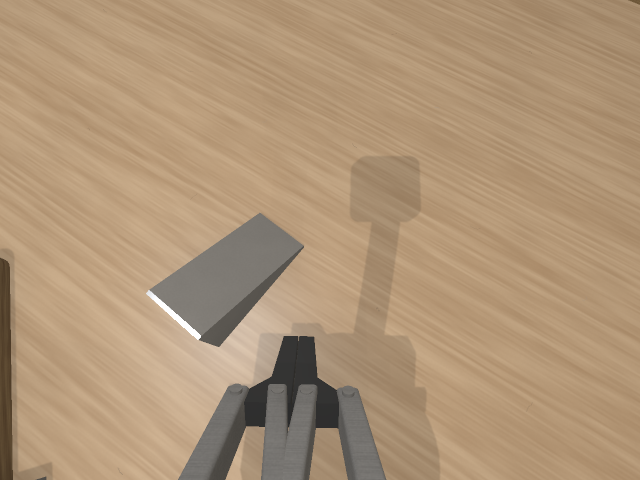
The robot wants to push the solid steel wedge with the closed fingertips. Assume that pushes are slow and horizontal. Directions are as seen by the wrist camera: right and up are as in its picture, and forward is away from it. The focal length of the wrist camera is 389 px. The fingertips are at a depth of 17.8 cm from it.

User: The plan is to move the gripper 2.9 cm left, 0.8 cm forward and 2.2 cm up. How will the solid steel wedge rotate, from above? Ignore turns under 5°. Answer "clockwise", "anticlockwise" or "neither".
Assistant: neither

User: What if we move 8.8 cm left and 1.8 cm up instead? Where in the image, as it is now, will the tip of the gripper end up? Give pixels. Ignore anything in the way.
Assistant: [107, 307]
